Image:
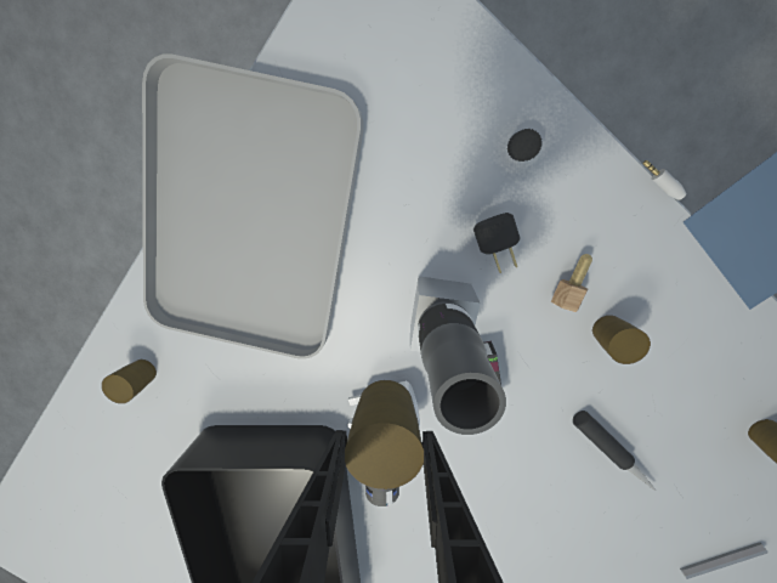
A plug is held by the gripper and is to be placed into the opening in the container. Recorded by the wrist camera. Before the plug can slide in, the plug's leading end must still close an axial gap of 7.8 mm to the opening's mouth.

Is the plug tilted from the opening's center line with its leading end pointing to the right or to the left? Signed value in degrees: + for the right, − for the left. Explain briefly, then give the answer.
Leading end at [385, 403]
30 mm back along its center line: [384, 449]
If it were straight, that would be at [384, 450]
The difference has a component of 0.3 px to the right
At about 2.62 px/mm, that's 0.3 / 2.62 = 0.1 mm
Its rear end leans asin(0.1 / 30) = 0° that way
Answer: 0
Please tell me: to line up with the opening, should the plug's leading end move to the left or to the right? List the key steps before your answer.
Leading end at [385, 403], opening at [469, 404]
Gap along the axis ≈ 7.8 mm
Pushed straight in, it lands at [386, 393]
Its miss has a component of 80.9 px to the left
Scale that way ≈ 2.09 px/mm
Offset = 80.9 / 2.09 = 38.7 mm
Answer: Right
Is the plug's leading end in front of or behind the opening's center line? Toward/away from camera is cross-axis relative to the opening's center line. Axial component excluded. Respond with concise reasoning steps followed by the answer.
Leading end at [385, 403], opening at [469, 404]
Gap along the axis ≈ 7.8 mm
Pushed straight in, it lands at [386, 393]
Its miss has a component of 21.8 px toward the viewer
Scale that way ≈ 1.8 px/mm
Offset = 21.8 / 1.8 = 12.1 mm
Answer: In front
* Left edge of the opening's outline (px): [440, 408]
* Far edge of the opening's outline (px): [472, 429]
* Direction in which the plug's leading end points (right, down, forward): [0.01, -0.29, 0.96]
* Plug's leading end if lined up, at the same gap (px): [473, 414]
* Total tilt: 1°
